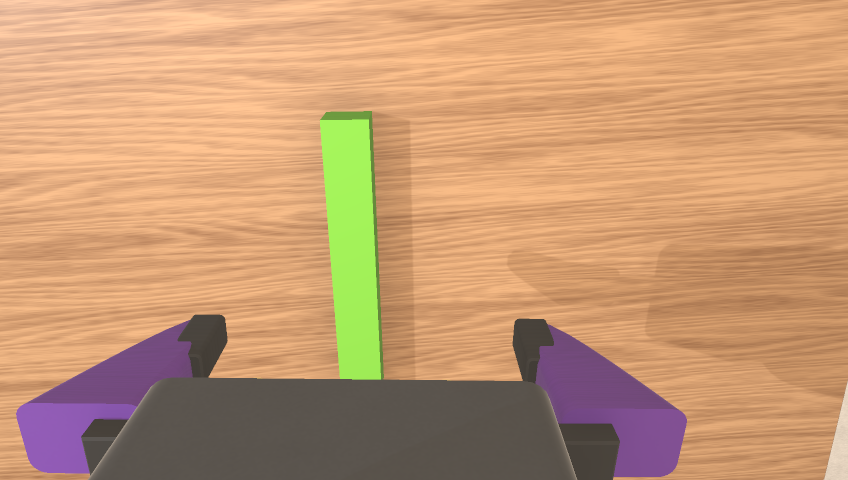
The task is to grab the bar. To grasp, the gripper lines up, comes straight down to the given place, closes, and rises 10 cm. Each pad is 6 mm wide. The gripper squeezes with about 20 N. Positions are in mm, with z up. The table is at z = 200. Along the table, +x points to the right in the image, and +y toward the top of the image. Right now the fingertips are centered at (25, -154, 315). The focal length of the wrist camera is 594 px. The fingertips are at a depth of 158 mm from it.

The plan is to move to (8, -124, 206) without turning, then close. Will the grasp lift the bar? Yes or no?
Yes

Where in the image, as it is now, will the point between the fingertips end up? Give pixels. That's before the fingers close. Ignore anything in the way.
(344, 132)

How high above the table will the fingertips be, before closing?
6 mm

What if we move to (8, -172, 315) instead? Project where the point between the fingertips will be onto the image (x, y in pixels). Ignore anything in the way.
(311, 387)

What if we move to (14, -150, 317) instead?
(329, 320)
